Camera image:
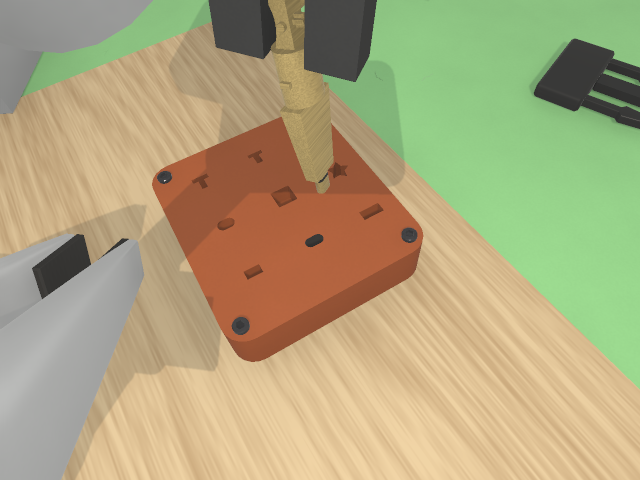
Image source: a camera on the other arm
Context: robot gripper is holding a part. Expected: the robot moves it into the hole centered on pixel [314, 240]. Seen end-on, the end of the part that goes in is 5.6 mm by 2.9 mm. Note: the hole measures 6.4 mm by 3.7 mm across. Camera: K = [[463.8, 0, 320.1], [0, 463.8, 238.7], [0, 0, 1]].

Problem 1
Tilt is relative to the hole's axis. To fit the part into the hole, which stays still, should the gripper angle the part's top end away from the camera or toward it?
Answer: Angle the top end 11 degrees toward the camera.
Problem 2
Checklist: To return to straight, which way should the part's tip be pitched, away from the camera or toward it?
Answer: The tip should be pitched 11° away from the camera.
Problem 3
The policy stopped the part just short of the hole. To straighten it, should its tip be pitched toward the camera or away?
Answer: Its tip should be pitched away from the camera.
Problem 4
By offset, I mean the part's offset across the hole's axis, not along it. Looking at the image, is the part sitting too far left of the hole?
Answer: No
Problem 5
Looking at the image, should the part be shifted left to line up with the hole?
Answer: Yes
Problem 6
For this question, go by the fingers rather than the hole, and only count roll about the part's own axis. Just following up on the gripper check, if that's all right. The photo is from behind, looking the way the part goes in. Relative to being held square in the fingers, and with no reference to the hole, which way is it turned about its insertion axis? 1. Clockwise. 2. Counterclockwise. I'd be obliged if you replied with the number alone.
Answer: 1
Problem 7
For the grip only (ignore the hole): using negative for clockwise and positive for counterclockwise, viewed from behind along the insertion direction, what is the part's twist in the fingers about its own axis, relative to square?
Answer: -8°
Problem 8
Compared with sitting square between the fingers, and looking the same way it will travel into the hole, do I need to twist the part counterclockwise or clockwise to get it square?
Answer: counterclockwise
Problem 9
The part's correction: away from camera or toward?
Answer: Toward the camera.
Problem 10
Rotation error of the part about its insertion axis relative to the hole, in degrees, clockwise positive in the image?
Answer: -33
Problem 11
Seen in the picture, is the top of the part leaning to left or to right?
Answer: left
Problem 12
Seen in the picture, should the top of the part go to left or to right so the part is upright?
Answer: right
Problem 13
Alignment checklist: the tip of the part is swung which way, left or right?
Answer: right
